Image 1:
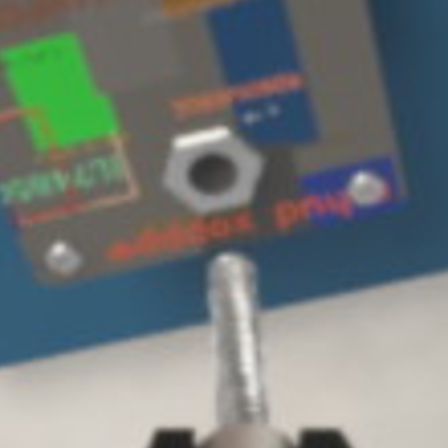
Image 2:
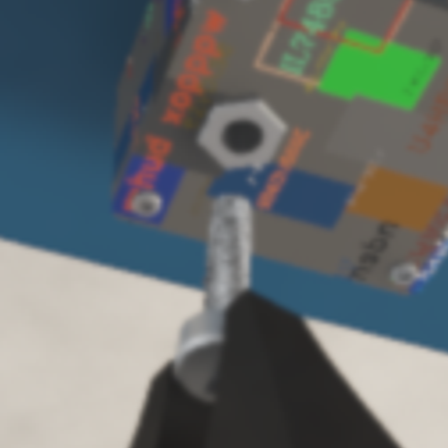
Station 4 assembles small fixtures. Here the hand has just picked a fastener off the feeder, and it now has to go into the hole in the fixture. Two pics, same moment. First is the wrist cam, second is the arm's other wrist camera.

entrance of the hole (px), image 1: (213, 174)
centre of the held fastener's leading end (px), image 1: (231, 269)
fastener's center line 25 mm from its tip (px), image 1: (243, 430)
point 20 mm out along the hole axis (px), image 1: (218, 262)
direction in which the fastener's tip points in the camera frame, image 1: [-0.01, -0.65, 0.76]
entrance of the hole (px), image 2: (242, 136)
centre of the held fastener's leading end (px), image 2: (231, 210)
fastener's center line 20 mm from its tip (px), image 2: (225, 299)
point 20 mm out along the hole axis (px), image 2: (252, 216)
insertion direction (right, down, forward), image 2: [0.00, -0.55, 0.83]
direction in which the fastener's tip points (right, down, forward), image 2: [0.11, -0.49, 0.86]
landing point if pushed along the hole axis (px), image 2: (224, 137)
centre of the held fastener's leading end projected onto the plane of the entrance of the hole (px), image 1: (225, 187)
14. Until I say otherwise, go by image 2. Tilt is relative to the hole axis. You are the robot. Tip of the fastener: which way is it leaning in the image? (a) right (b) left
a
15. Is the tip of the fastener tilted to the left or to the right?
The tip is tilted to the right.
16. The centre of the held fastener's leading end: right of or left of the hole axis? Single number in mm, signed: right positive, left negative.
-2.9
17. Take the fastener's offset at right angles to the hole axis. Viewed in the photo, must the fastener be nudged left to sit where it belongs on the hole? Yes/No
No
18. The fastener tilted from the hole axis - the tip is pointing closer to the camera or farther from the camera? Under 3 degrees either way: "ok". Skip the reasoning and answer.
farther
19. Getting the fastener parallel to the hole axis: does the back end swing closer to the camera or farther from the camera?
farther
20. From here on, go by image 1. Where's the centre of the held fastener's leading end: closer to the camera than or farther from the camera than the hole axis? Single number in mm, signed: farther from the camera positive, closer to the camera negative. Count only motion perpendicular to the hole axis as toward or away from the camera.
2.4
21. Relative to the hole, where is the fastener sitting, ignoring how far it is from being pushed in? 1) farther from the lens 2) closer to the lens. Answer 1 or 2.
1
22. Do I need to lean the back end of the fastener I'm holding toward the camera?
Yes.
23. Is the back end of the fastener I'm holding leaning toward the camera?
No.
